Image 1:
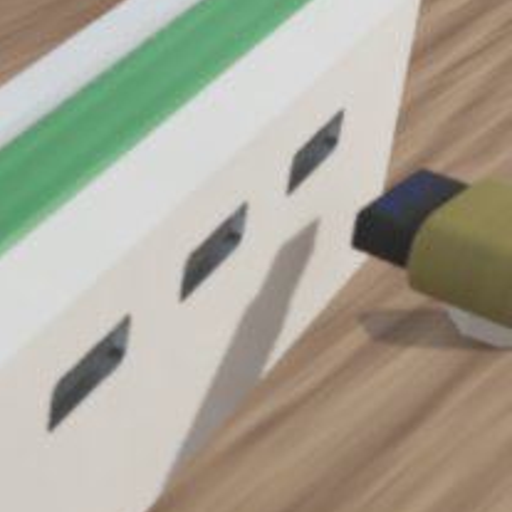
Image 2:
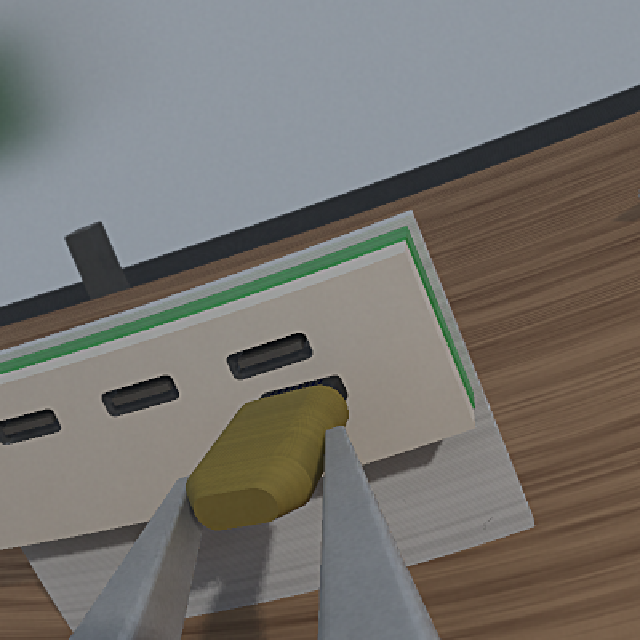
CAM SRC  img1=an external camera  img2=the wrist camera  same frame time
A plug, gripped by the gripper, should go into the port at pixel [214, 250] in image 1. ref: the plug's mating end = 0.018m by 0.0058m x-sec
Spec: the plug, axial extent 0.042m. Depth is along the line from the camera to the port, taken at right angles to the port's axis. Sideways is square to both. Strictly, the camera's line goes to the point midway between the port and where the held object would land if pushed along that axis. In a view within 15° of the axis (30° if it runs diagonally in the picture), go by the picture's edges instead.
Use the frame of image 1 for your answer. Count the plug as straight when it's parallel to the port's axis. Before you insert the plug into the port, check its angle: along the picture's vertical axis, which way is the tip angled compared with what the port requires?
Up

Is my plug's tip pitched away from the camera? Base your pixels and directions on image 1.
Yes.

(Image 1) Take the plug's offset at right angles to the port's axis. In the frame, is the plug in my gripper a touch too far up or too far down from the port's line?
up

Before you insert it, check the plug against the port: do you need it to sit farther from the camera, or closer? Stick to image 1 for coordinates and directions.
Closer

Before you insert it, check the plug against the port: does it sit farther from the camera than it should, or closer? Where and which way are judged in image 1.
Farther

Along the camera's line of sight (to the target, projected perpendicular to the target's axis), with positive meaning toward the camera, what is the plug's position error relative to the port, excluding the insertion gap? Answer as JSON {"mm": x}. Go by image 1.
{"mm": -36.6}
